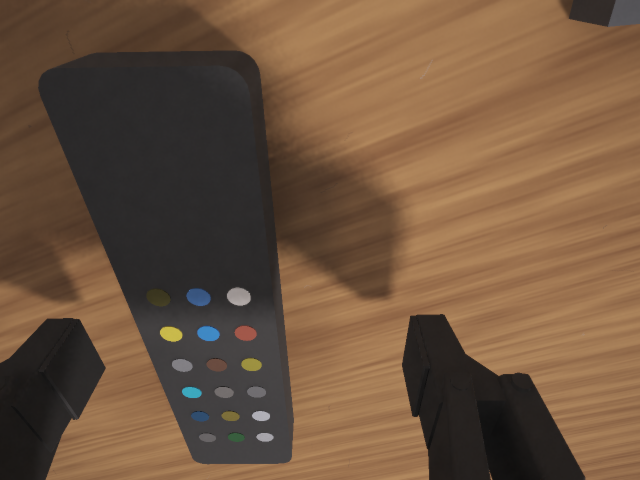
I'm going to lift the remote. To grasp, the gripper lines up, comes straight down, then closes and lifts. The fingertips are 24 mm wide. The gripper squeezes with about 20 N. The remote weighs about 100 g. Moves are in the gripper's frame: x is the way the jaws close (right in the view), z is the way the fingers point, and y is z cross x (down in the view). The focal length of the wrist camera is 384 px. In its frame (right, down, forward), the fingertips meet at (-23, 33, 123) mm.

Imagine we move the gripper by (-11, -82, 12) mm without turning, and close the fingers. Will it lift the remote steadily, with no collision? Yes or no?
Yes
